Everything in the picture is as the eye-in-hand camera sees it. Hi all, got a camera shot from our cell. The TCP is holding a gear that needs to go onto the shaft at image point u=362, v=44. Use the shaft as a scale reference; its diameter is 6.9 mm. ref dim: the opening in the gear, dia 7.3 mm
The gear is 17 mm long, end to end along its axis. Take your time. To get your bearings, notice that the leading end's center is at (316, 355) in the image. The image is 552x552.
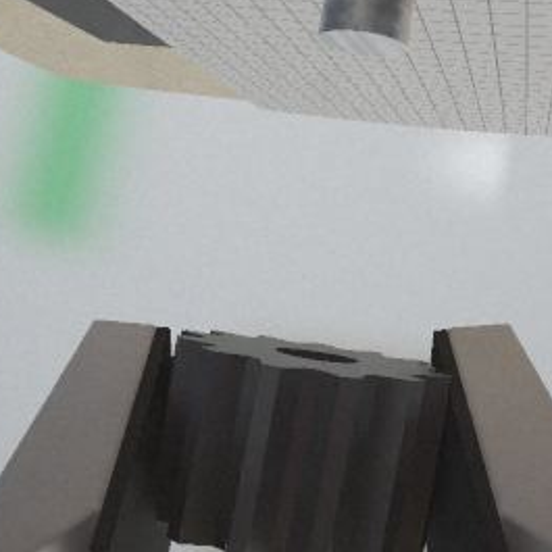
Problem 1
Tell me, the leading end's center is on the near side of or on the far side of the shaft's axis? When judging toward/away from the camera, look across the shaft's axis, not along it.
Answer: Far side
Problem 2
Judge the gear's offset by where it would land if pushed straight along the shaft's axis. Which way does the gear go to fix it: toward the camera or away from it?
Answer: Toward the camera, 12.8 mm.
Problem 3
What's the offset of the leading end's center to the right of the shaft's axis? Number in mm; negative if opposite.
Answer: 0.5
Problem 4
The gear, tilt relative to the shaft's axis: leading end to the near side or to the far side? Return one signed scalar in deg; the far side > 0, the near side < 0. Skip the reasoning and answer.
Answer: 1
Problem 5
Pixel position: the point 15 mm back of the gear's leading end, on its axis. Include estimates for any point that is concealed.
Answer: (288, 511)
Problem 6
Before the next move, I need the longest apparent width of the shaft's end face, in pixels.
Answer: 90 px
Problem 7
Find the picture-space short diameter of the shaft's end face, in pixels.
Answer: 24 px
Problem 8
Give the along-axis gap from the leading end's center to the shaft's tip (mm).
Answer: 25.4 mm
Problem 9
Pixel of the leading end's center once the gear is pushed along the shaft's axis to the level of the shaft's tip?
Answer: (363, 81)
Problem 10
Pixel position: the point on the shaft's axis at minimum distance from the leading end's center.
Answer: (305, 377)
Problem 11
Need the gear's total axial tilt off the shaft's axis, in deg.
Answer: 2°
